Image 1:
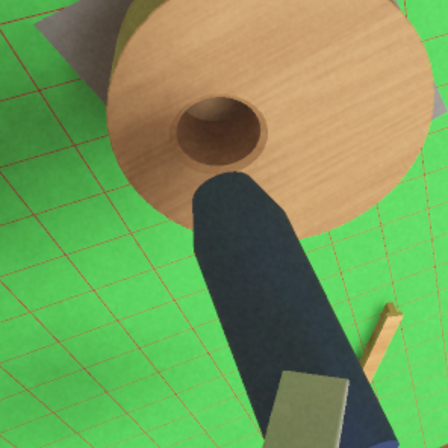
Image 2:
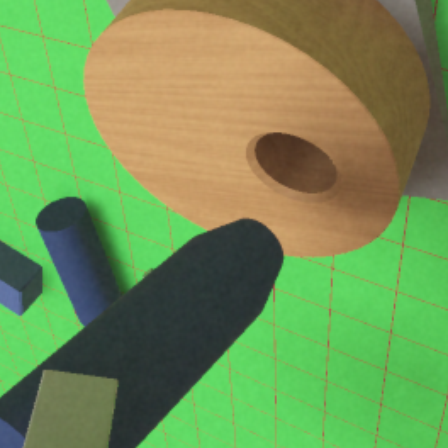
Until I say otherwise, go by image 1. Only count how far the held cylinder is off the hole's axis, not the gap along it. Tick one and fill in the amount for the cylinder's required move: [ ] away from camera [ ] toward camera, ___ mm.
Toward camera, 0.7 mm
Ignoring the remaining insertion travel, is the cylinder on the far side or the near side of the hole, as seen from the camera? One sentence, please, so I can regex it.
It is on the far side.
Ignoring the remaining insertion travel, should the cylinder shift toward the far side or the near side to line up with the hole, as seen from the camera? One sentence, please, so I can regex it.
It should shift toward the near side.
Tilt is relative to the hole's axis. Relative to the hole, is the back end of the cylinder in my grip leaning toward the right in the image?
Yes
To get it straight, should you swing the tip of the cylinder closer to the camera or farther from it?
farther
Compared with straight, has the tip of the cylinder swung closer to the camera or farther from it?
closer
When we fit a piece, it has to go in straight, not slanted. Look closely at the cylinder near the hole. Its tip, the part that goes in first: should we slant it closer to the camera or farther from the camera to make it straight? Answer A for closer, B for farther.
B
